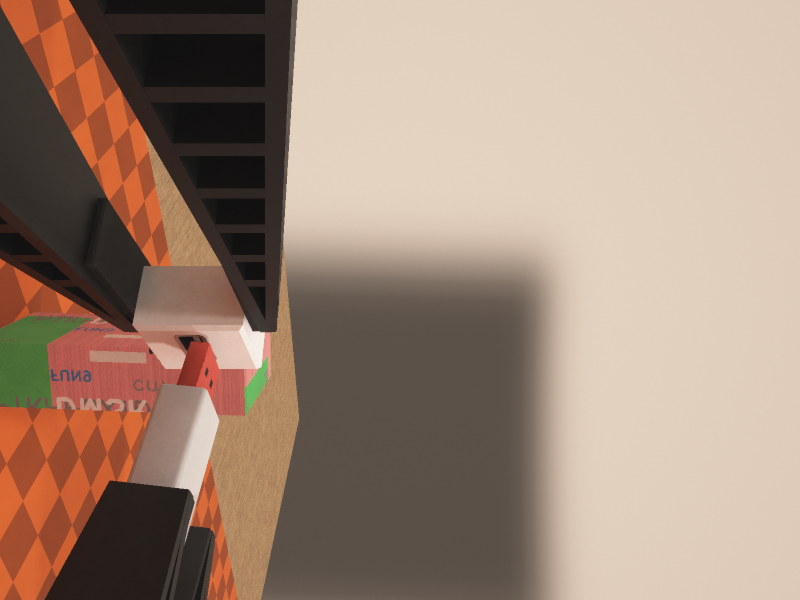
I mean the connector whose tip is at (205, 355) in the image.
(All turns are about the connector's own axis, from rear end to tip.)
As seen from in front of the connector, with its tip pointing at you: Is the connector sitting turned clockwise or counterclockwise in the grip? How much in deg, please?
0°
